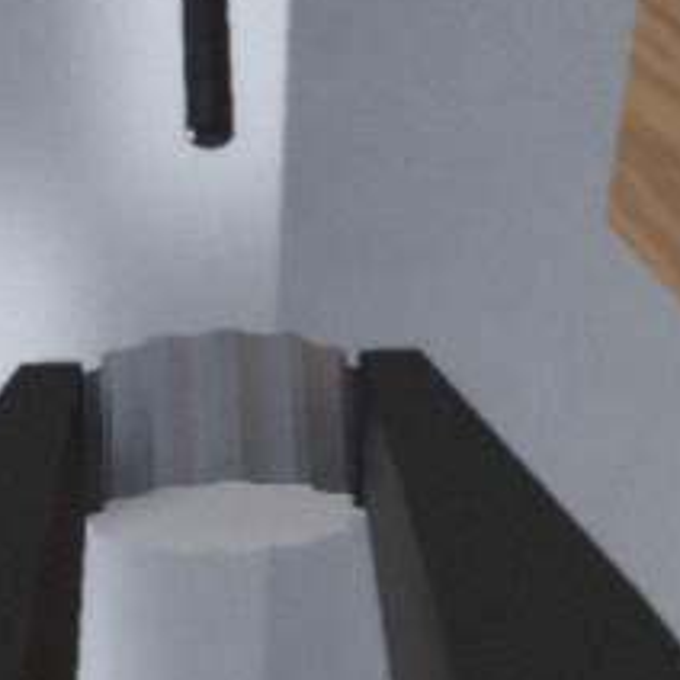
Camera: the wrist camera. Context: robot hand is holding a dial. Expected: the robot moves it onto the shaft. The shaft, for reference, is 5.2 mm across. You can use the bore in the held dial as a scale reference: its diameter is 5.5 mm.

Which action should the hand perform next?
It's lined up and straight, so slide it straight on.
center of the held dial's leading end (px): (220, 378)
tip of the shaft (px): (210, 141)
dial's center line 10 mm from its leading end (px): (223, 474)
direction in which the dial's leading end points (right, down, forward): [-0.04, -0.96, 0.27]
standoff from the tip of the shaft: 25.8 mm
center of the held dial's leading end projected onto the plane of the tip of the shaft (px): (210, 142)
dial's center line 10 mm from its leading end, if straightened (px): (223, 474)
